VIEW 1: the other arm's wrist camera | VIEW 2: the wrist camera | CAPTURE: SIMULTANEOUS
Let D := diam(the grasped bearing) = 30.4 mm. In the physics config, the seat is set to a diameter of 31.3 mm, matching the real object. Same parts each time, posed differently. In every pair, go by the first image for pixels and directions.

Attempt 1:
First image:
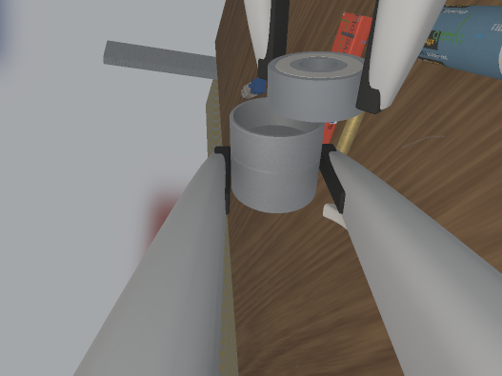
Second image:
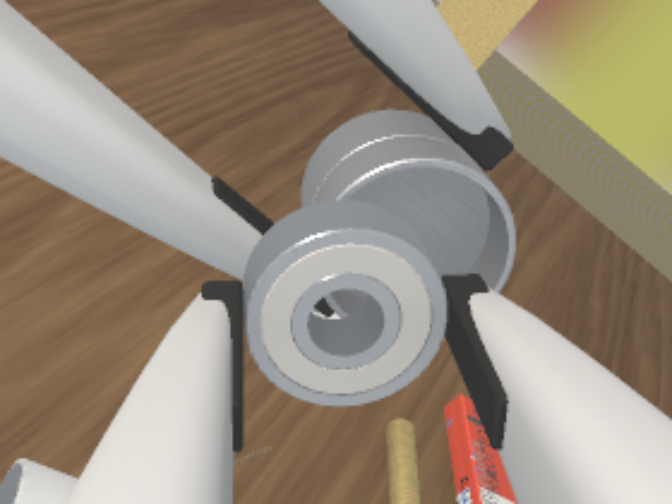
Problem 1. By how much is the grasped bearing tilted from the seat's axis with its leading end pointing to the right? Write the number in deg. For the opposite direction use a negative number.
1
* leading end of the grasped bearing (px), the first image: [314, 101]
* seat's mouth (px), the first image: [276, 114]

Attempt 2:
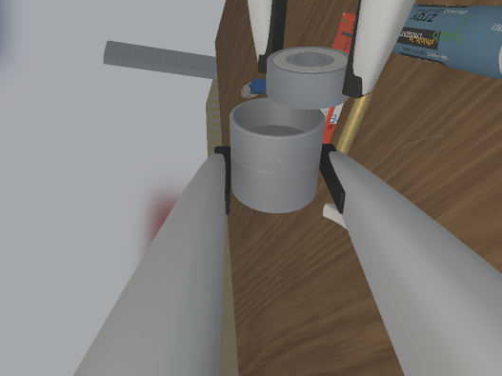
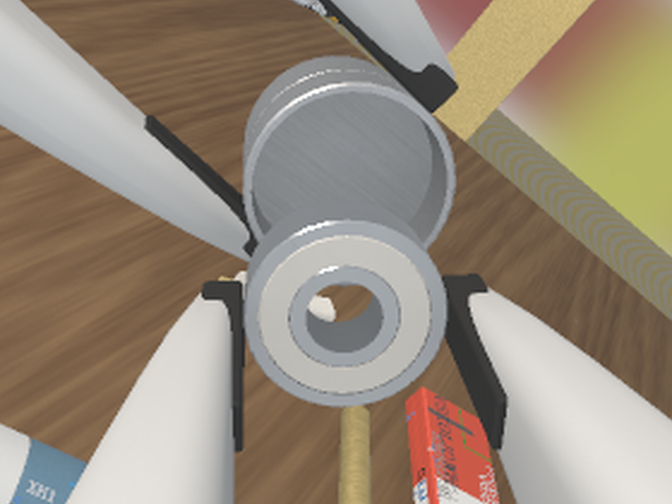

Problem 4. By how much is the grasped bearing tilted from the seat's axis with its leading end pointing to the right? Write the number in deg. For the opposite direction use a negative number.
0
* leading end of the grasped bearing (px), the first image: [307, 91]
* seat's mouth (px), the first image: [276, 114]

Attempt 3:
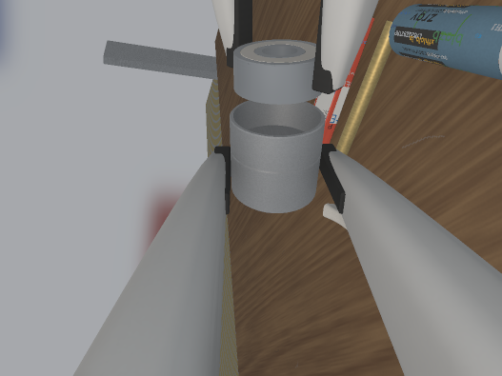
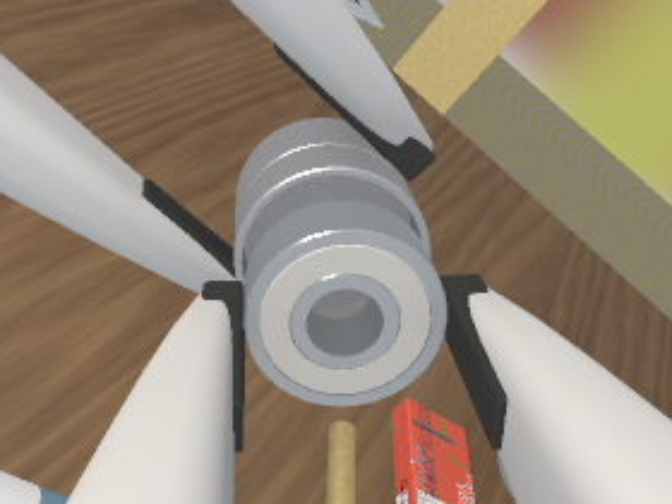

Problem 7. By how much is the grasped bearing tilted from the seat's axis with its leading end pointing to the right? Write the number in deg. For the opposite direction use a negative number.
0
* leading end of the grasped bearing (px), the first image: [277, 86]
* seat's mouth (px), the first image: [276, 114]
